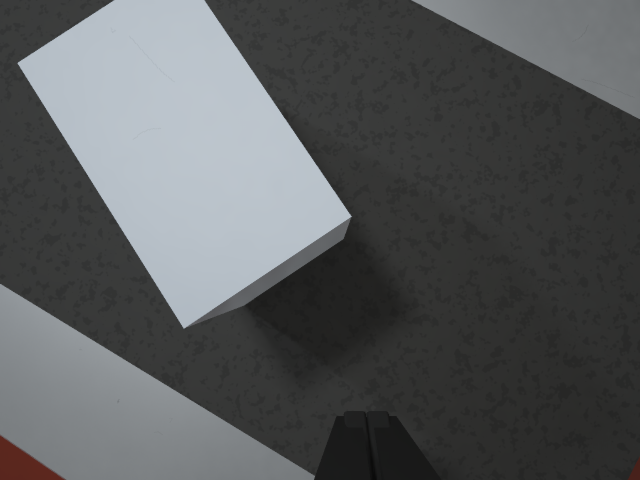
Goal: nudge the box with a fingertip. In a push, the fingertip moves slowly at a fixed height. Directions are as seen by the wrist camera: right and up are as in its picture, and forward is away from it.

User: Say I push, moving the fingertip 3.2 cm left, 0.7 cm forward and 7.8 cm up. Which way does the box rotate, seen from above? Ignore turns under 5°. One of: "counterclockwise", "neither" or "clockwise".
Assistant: counterclockwise

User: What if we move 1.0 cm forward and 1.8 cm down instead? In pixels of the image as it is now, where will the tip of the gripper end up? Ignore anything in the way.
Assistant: (361, 465)
